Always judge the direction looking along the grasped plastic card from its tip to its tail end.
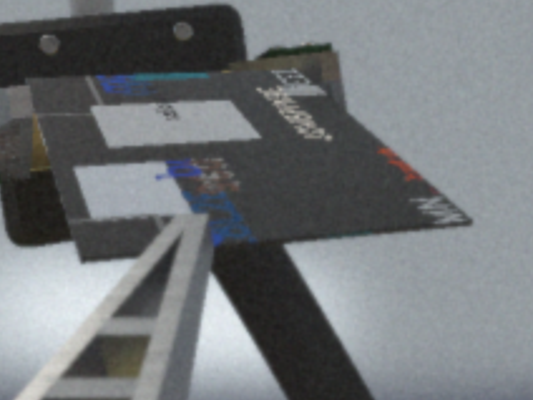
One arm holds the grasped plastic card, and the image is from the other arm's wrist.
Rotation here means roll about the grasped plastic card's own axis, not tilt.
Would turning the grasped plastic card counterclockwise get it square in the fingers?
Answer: Yes
